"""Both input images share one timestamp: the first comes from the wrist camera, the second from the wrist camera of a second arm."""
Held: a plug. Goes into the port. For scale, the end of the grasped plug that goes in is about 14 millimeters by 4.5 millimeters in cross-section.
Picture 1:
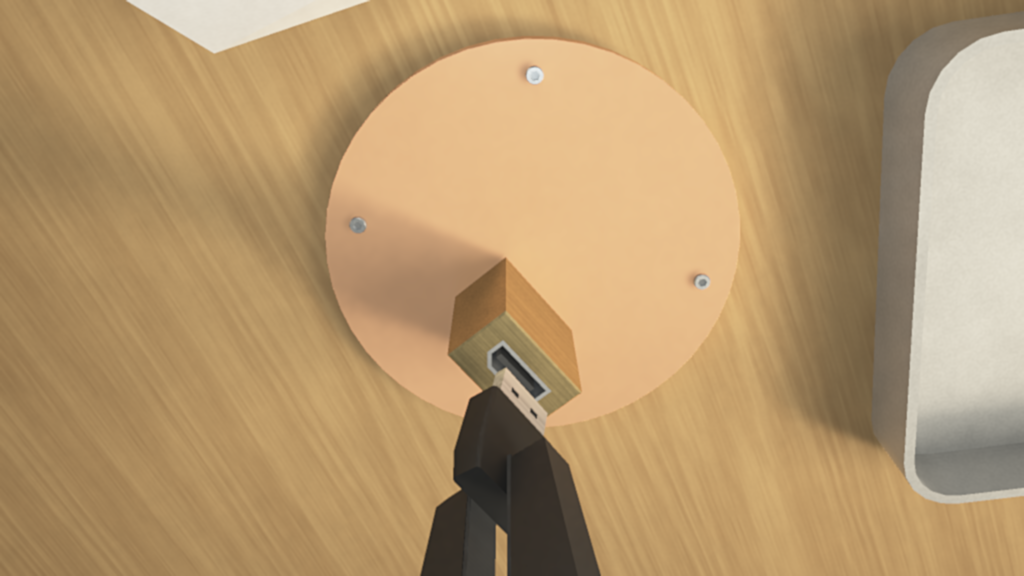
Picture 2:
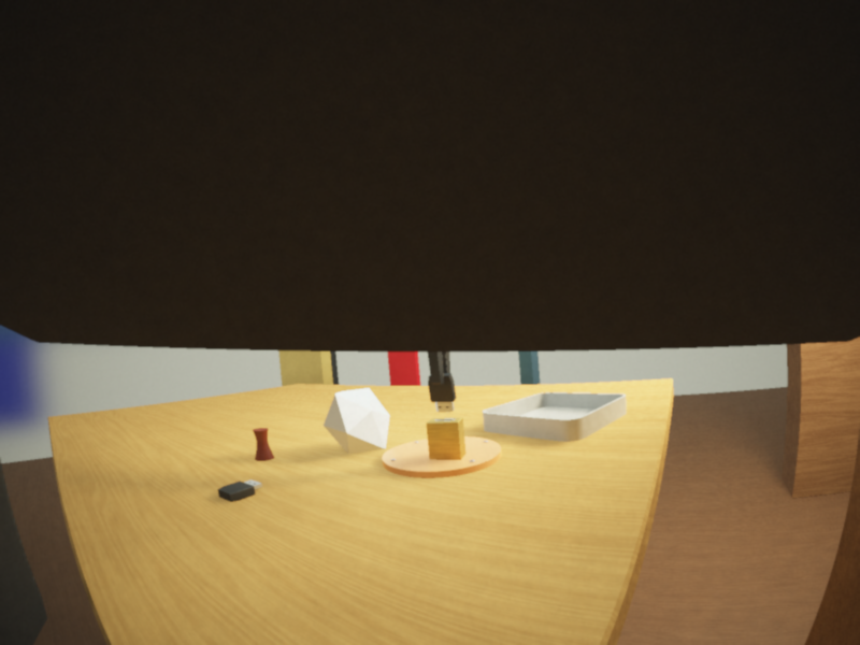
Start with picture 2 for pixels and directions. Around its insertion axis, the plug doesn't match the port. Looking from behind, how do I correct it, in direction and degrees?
Counter-clockwise by 2°

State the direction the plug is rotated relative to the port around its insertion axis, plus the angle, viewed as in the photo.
clockwise, 2°

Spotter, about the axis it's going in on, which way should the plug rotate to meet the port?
Counterclockwise

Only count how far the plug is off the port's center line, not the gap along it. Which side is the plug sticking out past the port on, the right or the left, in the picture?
right

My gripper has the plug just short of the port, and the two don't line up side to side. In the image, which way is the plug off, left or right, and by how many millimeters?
Right, 0.8 mm

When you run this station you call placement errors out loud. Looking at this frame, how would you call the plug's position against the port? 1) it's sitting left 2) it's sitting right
2

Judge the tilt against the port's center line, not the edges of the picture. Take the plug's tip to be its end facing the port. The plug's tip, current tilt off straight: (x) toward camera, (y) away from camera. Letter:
y

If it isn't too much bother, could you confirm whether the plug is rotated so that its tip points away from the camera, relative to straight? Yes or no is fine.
Yes

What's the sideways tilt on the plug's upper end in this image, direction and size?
Left, 3°

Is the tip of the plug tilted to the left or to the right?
The tip is tilted to the right.
